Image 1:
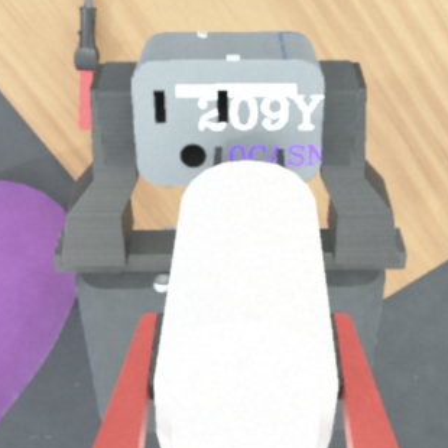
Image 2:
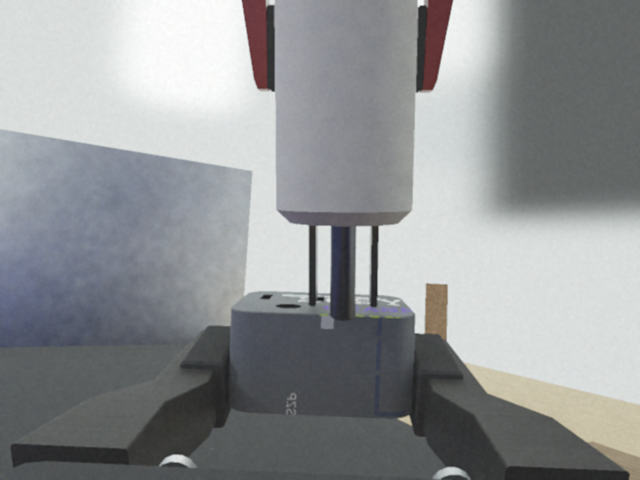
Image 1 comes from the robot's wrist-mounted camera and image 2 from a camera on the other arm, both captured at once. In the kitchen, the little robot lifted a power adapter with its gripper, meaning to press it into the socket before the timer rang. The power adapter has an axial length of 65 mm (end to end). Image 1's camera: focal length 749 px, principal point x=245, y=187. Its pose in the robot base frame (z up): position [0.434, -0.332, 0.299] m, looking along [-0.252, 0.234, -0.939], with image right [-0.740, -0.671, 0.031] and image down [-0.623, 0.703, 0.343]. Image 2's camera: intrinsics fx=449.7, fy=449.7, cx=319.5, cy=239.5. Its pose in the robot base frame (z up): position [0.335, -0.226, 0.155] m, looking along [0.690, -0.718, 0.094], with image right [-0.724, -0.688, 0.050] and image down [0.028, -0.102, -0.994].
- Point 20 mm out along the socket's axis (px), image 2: x=293, y=213
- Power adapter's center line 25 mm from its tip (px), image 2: x=344, y=185
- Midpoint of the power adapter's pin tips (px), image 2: x=342, y=309
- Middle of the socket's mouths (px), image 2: x=291, y=301
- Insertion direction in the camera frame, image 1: [-0.02, -0.46, 0.89]
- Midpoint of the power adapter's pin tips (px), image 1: x=248, y=181
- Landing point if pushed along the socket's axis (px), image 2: x=342, y=313
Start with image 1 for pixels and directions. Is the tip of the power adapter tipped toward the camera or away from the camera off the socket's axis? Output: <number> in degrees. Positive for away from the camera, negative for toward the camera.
-4
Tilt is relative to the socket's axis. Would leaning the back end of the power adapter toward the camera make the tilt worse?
No
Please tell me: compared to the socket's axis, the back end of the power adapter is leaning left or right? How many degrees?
Left, 1 degree
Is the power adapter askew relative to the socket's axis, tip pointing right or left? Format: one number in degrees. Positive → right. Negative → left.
1
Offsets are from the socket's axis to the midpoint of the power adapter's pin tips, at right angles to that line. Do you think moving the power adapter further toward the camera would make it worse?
No
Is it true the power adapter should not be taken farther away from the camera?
Yes
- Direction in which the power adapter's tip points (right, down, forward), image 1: [0.01, -0.53, 0.85]
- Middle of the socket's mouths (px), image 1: x=192, y=130
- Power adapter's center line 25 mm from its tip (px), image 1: x=247, y=252
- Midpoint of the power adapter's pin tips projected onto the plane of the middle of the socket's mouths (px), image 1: x=248, y=179
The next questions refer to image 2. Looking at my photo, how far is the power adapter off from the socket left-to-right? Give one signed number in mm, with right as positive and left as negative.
+11.2 mm
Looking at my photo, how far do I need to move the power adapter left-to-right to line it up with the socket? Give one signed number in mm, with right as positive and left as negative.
-11.2 mm
